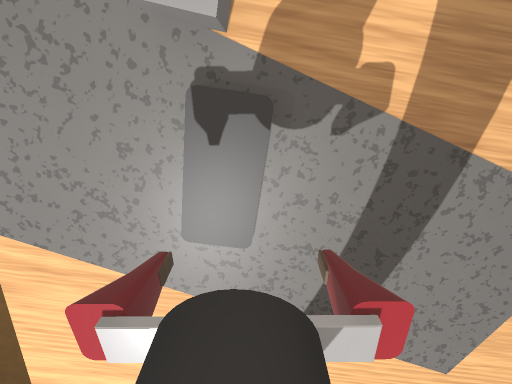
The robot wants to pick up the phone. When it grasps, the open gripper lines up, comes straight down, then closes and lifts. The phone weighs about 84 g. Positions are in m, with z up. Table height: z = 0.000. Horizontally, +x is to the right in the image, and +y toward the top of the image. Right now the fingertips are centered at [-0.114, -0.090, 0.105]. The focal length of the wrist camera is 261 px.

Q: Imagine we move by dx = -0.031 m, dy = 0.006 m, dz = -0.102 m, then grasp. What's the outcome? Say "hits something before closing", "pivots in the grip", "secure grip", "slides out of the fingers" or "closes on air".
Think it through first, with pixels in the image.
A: Open fingertips: [171, 186] and [264, 185]
Their height above the table: 0.003 m
Way in: clear.
The fingers overlap it by 0.006 m from their tips.
Width at the pads: 0.076 m
Once gripped, the pads press on it about 10° from head-on.
Weight: about 84 g
Center of mass: [223, 175], 0.012 m horizontally from the middle of where it's gripped
The pads can hold that.
Answer: secure grip
